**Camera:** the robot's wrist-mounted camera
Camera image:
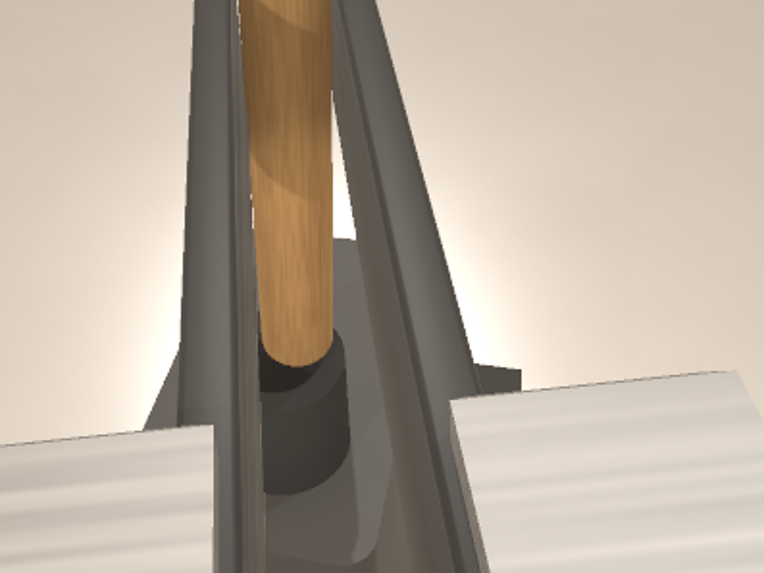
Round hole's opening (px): [276, 357]
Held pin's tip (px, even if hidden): [297, 337]
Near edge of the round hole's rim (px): [279, 386]
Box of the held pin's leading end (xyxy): [268, 313, 326, 363]
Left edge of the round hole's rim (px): [239, 361]
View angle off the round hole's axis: 44 degrees
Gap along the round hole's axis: 1.7 mm
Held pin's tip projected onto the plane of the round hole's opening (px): [298, 348]
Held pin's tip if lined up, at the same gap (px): [275, 346]

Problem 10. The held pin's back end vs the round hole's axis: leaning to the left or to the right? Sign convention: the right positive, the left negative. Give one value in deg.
+2

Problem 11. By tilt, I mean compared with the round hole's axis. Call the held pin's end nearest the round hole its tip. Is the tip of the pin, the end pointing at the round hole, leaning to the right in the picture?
No

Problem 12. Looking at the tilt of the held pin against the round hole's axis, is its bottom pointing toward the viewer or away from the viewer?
Away

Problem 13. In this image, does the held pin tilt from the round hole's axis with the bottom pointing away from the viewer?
Yes

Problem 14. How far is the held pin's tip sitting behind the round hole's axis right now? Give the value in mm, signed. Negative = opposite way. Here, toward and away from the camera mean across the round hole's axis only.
+1.0

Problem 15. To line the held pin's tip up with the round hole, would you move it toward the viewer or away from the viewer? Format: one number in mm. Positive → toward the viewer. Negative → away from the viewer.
+1.0
